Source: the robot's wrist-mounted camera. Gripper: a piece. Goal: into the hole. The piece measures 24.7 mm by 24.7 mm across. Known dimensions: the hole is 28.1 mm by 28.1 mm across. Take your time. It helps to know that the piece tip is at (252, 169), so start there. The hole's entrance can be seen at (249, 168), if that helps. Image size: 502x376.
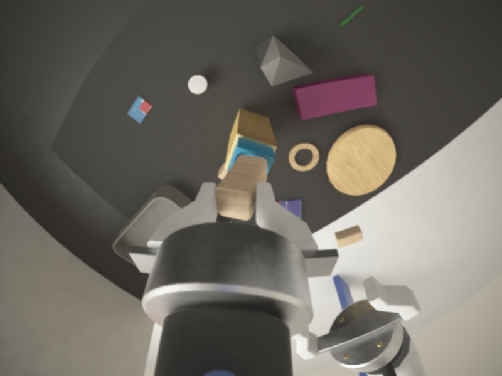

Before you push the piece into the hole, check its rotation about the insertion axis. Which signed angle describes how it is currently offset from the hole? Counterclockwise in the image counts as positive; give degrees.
+20°
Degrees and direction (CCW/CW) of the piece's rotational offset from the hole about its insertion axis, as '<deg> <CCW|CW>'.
20 CCW
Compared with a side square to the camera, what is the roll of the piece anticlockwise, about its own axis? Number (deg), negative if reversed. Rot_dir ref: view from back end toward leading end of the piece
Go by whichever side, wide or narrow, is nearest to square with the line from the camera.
25
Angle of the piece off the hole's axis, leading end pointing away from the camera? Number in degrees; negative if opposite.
3
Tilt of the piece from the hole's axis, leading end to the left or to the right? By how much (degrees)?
right, 15 degrees
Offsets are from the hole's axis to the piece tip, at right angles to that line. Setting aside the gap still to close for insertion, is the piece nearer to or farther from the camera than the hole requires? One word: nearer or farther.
nearer
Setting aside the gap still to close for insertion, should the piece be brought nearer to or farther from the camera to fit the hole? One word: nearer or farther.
farther
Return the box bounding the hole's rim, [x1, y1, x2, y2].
[229, 150, 270, 184]
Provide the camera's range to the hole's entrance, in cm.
20.6 cm
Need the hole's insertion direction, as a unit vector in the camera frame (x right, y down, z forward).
[0.00, -0.60, 0.80]
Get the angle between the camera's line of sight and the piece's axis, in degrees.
33 degrees
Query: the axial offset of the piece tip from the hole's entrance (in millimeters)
12.6 mm
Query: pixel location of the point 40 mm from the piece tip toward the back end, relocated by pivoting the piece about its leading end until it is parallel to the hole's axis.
(252, 200)
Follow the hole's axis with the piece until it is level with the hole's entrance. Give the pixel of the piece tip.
(252, 161)
